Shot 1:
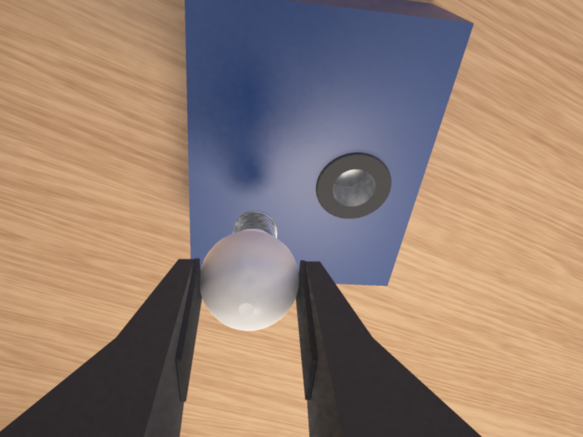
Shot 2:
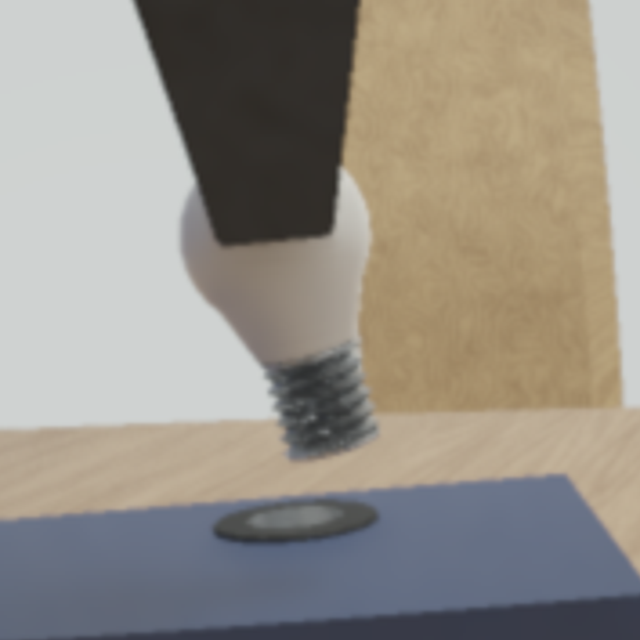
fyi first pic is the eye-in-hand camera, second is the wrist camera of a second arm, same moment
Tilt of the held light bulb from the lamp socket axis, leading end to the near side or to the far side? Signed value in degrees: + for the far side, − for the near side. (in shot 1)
+10

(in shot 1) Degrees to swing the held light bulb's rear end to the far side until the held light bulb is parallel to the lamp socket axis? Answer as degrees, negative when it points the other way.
+10

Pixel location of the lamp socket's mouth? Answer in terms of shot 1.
(354, 188)

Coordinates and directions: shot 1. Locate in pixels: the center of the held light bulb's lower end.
(255, 229)

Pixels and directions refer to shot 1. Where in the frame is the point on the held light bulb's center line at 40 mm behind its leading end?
(247, 302)

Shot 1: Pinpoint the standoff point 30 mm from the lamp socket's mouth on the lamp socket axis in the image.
(372, 240)

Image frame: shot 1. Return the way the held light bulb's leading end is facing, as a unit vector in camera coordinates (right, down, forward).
[-0.03, -0.41, 0.91]

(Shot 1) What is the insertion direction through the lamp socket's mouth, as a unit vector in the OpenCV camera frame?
[-0.07, -0.57, 0.82]

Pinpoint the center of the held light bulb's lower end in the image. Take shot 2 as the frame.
(333, 446)

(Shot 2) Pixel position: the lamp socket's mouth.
(294, 517)

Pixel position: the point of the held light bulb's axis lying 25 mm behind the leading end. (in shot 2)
(284, 270)

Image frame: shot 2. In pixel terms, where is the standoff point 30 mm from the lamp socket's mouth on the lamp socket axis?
(277, 331)

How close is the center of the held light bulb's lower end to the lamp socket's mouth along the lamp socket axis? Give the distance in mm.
16.6 mm

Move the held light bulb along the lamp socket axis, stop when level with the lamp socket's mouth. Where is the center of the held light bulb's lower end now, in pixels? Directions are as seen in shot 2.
(343, 563)

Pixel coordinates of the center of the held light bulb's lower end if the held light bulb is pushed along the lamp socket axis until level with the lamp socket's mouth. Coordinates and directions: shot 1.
(256, 201)
